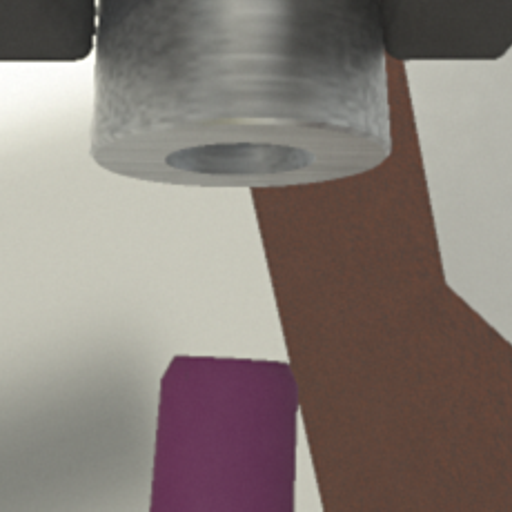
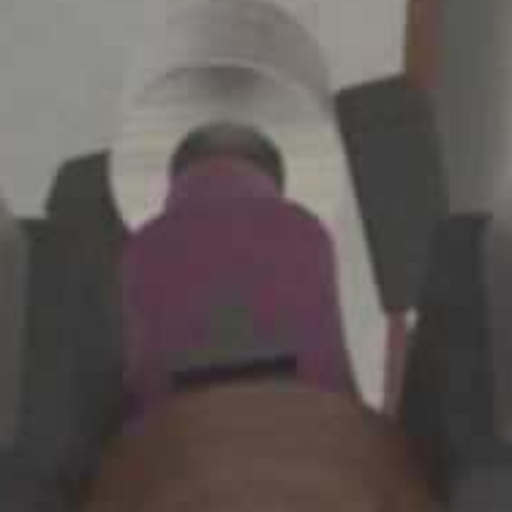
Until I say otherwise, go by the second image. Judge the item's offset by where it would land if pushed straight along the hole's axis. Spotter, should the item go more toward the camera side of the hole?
No
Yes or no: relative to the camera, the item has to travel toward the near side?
No
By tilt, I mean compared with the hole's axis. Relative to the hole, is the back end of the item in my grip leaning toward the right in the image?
Yes
